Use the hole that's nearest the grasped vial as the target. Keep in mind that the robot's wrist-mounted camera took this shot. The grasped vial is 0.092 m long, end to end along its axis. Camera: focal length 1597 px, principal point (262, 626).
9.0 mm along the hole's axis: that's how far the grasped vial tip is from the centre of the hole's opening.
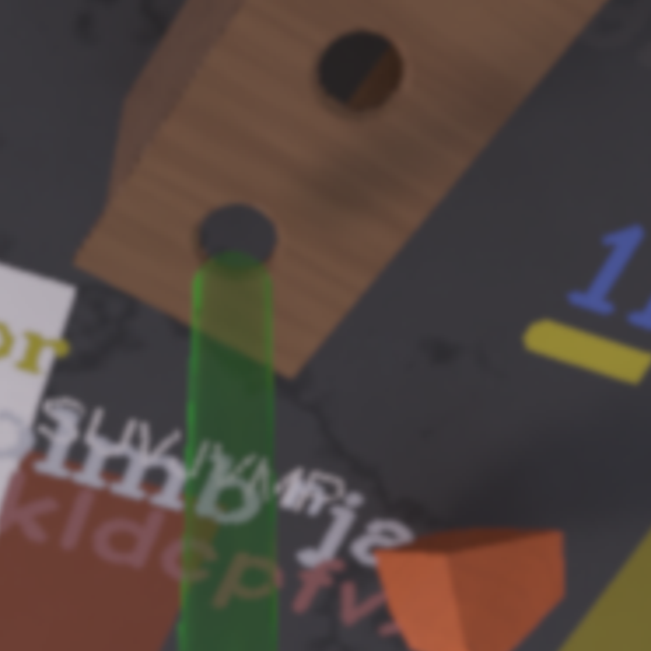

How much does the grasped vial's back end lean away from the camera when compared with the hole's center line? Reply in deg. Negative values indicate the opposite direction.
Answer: 0
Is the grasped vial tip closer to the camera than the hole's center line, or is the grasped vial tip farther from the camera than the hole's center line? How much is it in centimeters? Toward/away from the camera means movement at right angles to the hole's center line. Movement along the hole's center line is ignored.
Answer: 0.0 cm
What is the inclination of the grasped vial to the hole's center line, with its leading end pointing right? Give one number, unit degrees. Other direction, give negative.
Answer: -2
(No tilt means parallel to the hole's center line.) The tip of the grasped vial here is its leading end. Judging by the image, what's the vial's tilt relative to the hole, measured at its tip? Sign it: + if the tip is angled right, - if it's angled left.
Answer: -2°
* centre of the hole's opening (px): (237, 241)
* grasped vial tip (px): (232, 281)
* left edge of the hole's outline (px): (198, 238)
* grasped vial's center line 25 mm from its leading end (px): (231, 401)
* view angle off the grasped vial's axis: 35 degrees
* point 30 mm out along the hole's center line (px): (227, 381)
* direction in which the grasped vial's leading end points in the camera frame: [-0.01, -0.73, 0.68]
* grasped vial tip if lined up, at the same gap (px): (234, 281)
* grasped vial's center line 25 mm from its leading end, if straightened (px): (223, 402)
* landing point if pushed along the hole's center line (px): (235, 241)
